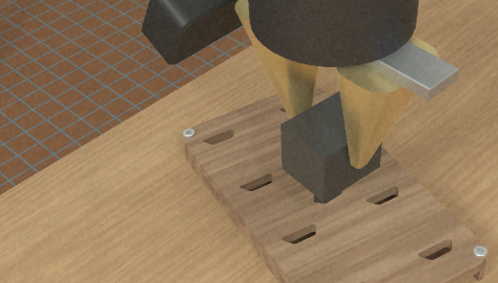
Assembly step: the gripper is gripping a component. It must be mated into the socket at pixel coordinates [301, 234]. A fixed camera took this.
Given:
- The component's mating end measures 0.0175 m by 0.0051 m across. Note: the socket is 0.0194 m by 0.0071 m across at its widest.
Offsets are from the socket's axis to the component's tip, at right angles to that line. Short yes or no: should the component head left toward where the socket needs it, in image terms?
Yes
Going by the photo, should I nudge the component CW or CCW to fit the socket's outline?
Nudge it 9° CW.
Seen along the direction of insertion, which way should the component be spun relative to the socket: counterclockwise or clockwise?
It should be spun clockwise.
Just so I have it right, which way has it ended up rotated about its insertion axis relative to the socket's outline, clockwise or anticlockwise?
Anticlockwise
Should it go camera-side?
Yes.
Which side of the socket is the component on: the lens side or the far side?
the far side
